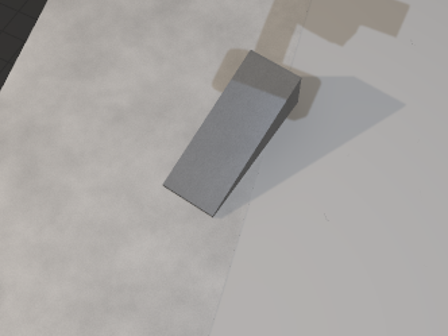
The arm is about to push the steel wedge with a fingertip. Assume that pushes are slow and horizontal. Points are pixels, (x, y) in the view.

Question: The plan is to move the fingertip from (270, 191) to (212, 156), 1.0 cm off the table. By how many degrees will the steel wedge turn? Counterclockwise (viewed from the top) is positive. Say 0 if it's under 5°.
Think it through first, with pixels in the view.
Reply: In the view, it goes mostly left.
The center of mass is at (244, 119).
The push's line passes below the center of mass.
Pushing left, below the center of mass, turns it clockwise.
Answer: -27
